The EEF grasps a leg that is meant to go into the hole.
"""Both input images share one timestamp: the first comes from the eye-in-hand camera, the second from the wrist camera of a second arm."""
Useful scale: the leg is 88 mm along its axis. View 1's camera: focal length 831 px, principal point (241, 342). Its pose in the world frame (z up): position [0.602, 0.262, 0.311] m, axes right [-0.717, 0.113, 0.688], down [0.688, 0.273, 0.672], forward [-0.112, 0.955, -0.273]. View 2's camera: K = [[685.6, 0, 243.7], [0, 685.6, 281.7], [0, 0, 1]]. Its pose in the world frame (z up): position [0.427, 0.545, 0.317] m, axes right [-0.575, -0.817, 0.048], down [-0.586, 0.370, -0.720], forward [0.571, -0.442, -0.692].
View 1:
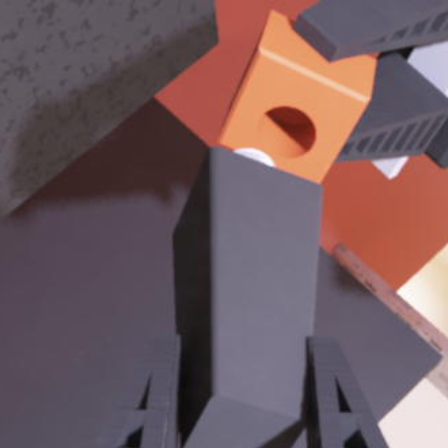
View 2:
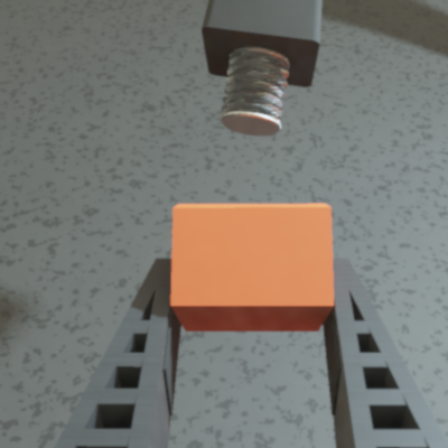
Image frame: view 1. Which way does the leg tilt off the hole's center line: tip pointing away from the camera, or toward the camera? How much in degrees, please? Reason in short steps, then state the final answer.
If it were straight, the leg would be seen about 37° from end-on
It's seen about 31° from end-on
Its back end leans 37 - 31 = 6° toward the camera, so its tip points away from the camera
Answer: Away, 6 degrees

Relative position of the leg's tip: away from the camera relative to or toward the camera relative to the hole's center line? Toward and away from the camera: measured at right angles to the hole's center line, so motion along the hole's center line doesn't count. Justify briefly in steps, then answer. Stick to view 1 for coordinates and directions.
View 1: tip at (246, 174), hole at (286, 132)
View 2: tip at (250, 126), hole at (238, 225)
Let g be the gap along the axis, d the offset away from view 1's camera, and s the offset to the right in view 1
s ≈ -7.2 mm
In view 1 it looks 12.4 mm out along the axis: 0.55 g + 0.83 d + 0.02 s = 12.4
In view 2 it looks 25.1 mm out along the axis: 0.95 g + 0.05 d + 0.3 s = 25.1
Solving: g = 28.9 mm, d = -4.0 mm
Answer: Toward

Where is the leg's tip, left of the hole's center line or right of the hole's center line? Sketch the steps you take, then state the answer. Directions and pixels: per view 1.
Tip at (246, 174), hole at (286, 132)
Gap along the axis ≈ 28.9 mm
Pushed straight in, it lands at (264, 113)
Its miss has a component of 26.0 px left
Scale that way ≈ 3.59 px/mm
Offset = 26.0 / 3.59 = 7.2 mm
Answer: Left
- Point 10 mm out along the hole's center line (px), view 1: (281, 153)
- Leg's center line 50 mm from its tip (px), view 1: (244, 299)
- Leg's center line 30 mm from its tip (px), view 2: (266, 14)
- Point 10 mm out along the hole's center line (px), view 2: (238, 185)
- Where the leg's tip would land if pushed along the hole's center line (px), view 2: (250, 235)

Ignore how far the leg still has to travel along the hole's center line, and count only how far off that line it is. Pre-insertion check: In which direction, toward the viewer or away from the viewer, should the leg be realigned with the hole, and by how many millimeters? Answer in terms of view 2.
Toward the viewer, 7.8 mm

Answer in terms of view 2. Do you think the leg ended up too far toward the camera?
No

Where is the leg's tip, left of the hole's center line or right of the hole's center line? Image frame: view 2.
Right

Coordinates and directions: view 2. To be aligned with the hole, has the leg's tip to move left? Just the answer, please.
Yes
